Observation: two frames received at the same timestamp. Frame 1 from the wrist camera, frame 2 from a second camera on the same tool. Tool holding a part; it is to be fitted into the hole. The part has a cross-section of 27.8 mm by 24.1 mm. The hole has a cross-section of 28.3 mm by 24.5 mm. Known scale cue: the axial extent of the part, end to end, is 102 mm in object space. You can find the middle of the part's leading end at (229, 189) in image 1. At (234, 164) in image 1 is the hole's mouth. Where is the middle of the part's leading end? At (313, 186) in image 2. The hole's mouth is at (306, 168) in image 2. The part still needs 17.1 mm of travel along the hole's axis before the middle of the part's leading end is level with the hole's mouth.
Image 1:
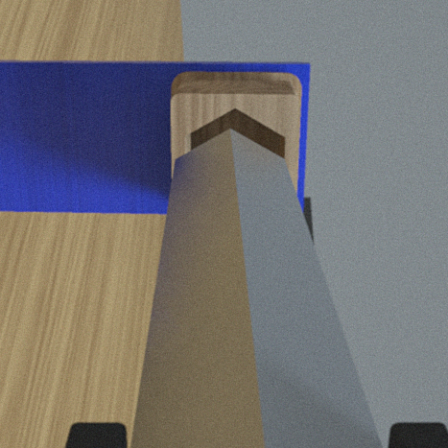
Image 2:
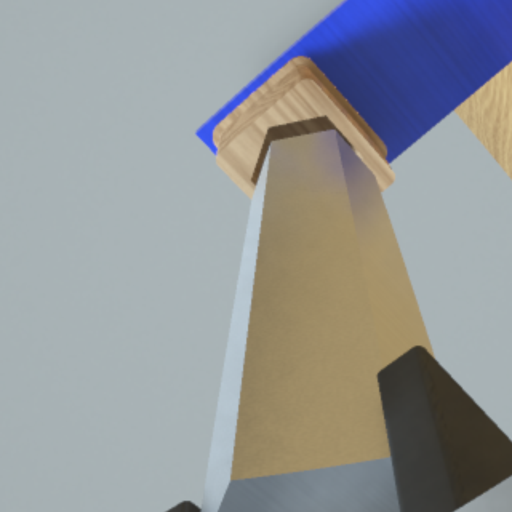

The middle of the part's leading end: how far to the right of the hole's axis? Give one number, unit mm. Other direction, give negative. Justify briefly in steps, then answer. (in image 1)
Tip at (229, 189), hole at (234, 164)
Gap along the axis ≈ 17.1 mm
Pushed straight in, it lands at (230, 168)
Its miss has a component of 3.4 px to the left
Scale that way ≈ 4.05 px/mm
Offset = 3.4 / 4.05 = 0.8 mm
Final answer: -0.8

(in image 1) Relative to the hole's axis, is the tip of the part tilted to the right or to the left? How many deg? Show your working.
Tip at (229, 189)
50 mm back along its center line: (238, 298)
If it were straight, that would be at (223, 286)
The difference has a component of 15.5 px to the right
At about 6.44 px/mm, that's 15.5 / 6.44 = 2.4 mm
Its back end leans asin(2.4 / 50) = 3° that way, so its tip points to the left
Final answer: 3° left

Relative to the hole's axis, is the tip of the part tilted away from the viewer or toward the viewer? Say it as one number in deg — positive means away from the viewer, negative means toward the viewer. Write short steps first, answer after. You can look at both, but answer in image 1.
If it were straight, the part would be seen about 17° from end-on
It's seen about 20° from end-on
Its back end leans 20 - 17 = 3° away from the viewer, so its tip points toward the viewer
Final answer: -3
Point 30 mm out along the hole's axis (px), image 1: (232, 203)
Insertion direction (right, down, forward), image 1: [0.05, -0.34, 0.94]
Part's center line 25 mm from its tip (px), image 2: (316, 230)
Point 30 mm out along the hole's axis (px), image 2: (318, 213)
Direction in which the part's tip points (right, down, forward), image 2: [0.00, -0.37, 0.93]
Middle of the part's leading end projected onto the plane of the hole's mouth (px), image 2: (307, 163)
